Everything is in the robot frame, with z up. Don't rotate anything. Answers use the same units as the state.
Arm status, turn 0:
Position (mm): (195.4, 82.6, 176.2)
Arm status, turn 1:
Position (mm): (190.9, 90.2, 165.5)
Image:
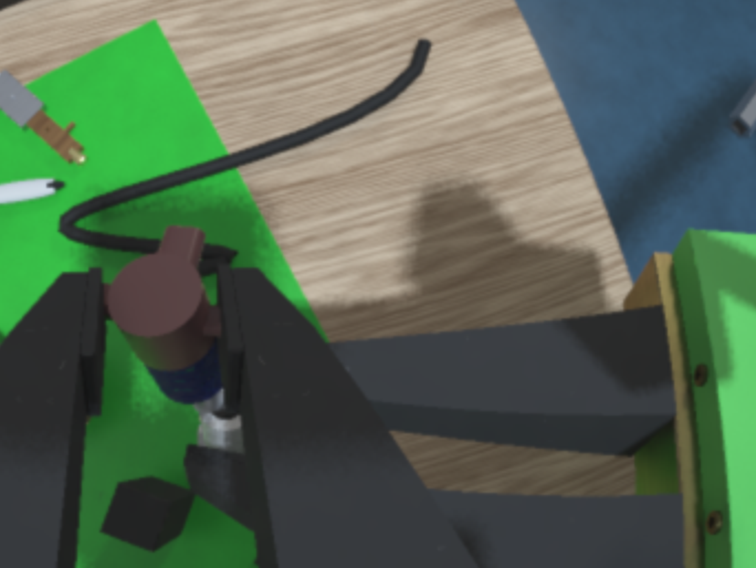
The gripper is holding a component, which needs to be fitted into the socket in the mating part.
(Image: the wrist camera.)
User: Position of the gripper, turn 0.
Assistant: (195.4, 82.6, 176.2)

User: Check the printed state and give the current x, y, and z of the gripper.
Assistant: (190.9, 90.2, 165.5)
